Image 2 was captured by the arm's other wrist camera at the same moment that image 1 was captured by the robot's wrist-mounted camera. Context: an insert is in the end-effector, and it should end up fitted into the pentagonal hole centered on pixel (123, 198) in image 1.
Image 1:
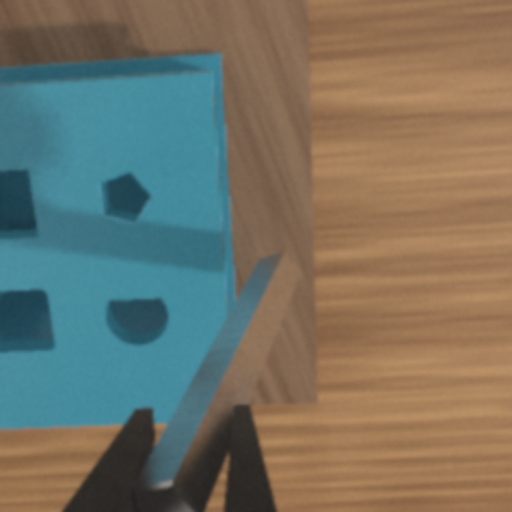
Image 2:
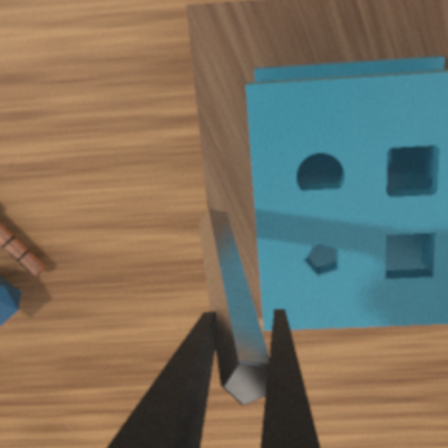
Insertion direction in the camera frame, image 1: [0.05, -0.39, 0.92]
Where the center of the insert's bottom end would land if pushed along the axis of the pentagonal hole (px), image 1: (278, 263)
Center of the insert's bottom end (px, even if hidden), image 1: (278, 270)
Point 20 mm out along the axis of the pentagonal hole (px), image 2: (326, 288)
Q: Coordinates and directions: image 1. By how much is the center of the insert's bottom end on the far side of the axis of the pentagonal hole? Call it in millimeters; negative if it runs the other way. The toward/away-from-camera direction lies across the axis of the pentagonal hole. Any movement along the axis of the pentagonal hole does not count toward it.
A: 6.4
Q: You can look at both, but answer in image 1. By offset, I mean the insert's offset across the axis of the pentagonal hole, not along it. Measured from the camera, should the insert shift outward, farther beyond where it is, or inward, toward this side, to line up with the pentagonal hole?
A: Inward
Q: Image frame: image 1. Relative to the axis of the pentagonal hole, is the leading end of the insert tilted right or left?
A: Right
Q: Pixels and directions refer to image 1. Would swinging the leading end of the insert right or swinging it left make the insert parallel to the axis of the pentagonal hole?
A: Left
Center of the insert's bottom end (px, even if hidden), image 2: (214, 222)
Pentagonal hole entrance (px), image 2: (322, 260)
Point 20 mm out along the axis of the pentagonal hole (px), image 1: (107, 225)
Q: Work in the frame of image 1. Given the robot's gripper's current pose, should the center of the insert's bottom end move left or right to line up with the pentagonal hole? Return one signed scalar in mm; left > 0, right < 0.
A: 33.9
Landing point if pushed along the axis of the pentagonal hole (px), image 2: (216, 216)
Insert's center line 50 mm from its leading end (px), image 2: (230, 294)
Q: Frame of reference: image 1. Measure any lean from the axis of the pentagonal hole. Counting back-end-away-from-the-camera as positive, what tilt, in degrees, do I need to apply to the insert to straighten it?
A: -3.6 degrees
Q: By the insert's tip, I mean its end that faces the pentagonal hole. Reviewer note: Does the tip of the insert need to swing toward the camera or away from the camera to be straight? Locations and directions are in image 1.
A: The tip needs to swing 3.6° away from the camera.
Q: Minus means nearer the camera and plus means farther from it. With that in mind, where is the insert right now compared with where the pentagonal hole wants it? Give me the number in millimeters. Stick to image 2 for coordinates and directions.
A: -11.1 mm
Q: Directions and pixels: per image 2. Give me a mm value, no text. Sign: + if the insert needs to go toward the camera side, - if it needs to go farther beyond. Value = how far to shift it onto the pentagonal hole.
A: -11.1
